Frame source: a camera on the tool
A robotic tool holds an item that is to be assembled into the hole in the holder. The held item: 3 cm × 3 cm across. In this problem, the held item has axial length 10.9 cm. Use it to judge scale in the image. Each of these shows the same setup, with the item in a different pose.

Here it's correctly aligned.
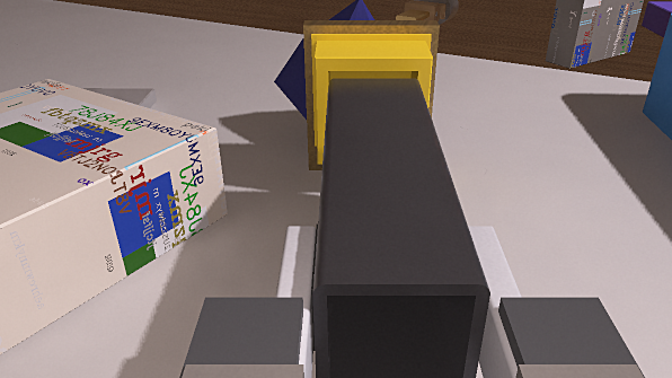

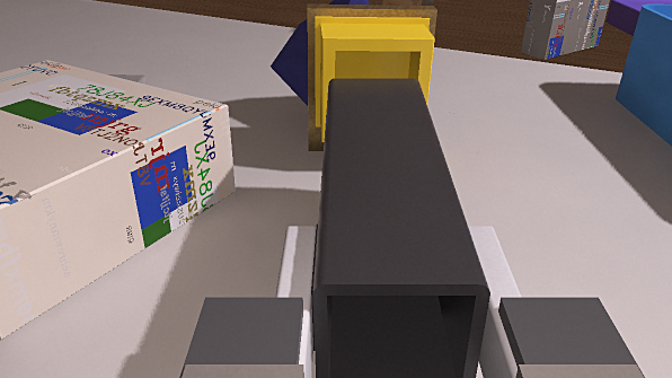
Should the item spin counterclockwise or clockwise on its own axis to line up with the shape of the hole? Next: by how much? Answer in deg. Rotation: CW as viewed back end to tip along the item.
1 degree clockwise
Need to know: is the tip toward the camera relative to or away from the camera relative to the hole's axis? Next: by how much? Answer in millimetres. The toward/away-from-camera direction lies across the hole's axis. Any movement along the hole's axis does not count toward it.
2.2 mm away
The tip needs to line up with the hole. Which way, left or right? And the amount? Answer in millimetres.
3.9 mm right
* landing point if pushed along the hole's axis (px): (367, 101)
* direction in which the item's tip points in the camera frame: [0.00, -0.54, 0.84]

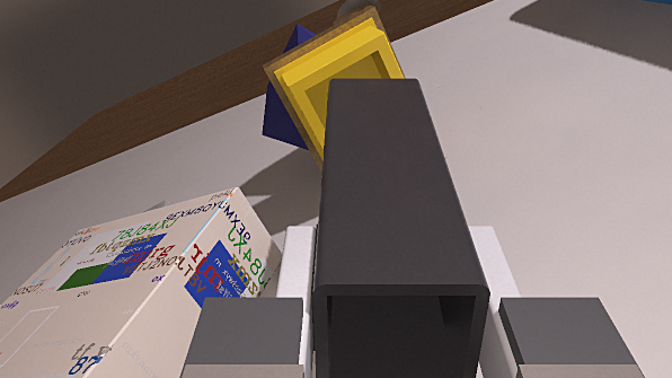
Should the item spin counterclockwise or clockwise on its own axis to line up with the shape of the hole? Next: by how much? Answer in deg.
26 degrees counterclockwise
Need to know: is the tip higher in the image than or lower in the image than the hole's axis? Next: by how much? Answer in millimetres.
0.1 mm higher
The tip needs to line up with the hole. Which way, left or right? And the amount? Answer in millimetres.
0.1 mm left
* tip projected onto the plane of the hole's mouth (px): (359, 106)
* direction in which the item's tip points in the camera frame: [0.00, -0.54, 0.84]

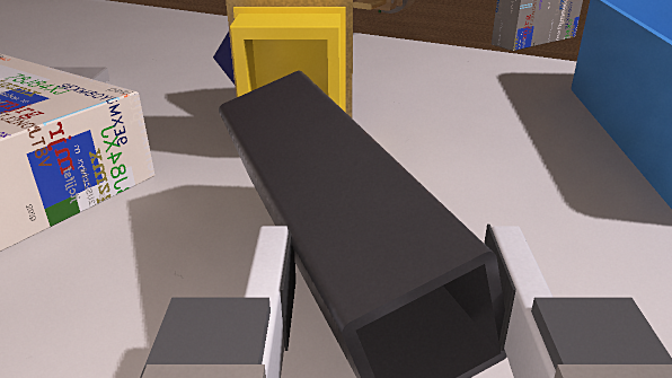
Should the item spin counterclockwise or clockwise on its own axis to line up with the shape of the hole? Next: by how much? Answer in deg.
17 degrees clockwise
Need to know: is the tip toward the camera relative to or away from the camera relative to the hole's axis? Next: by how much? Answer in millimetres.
5.3 mm away
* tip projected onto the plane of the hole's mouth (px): (285, 93)
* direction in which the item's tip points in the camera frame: [-0.36, -0.50, 0.78]

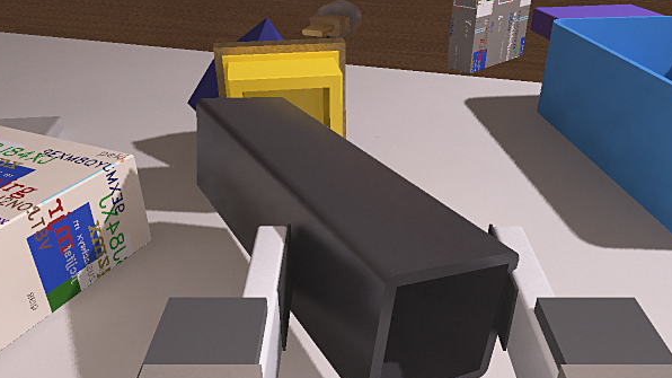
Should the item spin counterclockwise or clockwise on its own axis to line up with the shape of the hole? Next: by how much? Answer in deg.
8 degrees counterclockwise
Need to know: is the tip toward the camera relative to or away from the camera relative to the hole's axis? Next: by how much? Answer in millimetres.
4.4 mm toward
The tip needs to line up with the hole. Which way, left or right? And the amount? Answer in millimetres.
16.4 mm right
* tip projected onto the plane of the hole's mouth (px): (241, 123)
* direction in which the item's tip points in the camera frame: [-0.48, -0.44, 0.76]

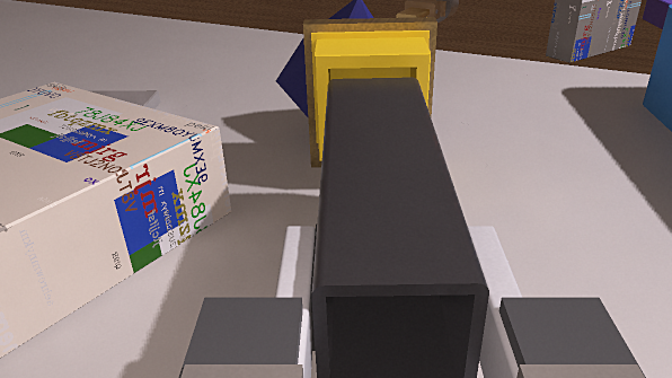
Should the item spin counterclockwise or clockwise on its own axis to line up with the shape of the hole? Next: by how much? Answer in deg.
0 degrees
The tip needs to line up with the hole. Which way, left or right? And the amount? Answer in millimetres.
0.1 mm right
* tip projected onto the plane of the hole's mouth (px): (371, 110)
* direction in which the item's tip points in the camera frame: [0.00, -0.54, 0.84]

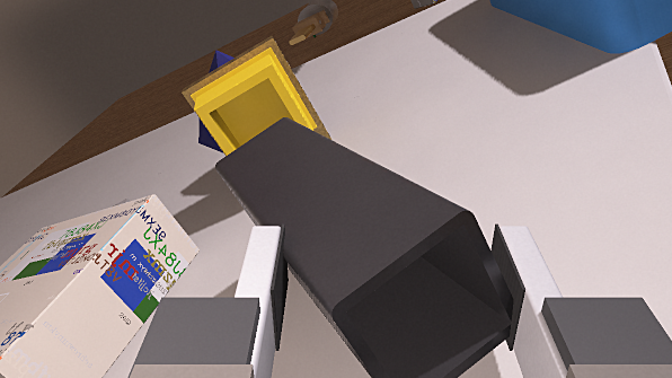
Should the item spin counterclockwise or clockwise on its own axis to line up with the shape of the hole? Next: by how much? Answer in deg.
0 degrees
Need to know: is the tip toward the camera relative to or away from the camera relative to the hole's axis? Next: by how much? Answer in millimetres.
1.7 mm toward
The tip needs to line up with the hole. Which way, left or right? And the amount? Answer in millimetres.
3.9 mm left
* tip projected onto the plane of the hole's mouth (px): (265, 120)
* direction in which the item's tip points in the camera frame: [-0.37, -0.32, 0.87]

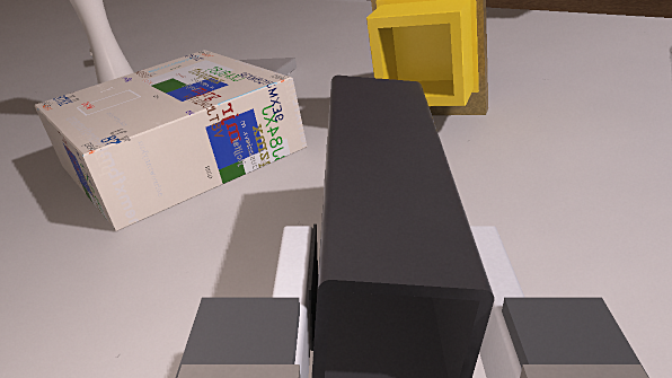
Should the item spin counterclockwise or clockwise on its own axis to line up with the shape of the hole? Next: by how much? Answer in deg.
14 degrees counterclockwise
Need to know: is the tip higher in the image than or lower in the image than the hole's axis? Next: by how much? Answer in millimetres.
0.1 mm higher
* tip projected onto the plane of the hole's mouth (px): (416, 62)
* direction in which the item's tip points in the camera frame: [0.00, -0.54, 0.84]
